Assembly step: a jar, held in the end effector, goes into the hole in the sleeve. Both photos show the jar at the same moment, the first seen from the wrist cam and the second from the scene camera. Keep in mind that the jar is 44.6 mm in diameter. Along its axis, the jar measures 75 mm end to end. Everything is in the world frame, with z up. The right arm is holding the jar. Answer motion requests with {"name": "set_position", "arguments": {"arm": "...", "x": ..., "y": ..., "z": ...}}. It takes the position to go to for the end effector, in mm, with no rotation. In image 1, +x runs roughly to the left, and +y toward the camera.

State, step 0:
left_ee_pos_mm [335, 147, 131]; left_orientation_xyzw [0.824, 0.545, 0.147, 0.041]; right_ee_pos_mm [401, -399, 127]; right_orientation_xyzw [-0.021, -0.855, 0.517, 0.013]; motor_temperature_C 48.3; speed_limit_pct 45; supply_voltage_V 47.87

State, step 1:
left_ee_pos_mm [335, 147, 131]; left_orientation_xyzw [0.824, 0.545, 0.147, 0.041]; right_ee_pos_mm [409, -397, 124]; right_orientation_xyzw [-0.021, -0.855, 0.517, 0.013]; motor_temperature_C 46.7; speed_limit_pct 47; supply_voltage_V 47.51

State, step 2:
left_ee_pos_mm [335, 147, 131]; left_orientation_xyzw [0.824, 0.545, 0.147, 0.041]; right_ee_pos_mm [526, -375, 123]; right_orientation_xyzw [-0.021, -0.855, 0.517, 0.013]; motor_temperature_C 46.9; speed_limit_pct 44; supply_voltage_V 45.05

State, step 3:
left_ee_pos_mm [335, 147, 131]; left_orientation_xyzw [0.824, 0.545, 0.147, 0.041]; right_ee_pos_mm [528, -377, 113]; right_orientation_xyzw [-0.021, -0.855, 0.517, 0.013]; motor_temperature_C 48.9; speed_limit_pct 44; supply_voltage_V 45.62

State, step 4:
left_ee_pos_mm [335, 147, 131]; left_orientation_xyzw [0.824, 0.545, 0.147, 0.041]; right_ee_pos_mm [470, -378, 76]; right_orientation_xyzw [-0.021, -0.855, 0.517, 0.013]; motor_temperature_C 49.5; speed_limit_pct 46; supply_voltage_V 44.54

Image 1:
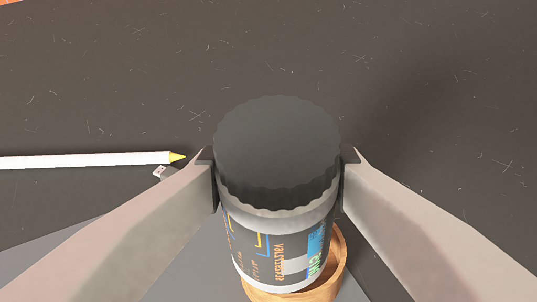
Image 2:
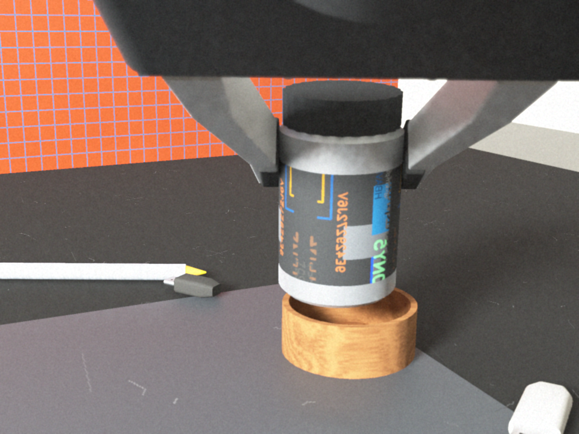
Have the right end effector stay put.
{"name": "set_position", "arguments": {"arm": "right", "x": 470, "y": -378, "z": 76}}
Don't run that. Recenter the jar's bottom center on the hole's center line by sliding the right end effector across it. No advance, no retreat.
{"name": "set_position", "arguments": {"arm": "right", "x": 464, "y": -384, "z": 76}}
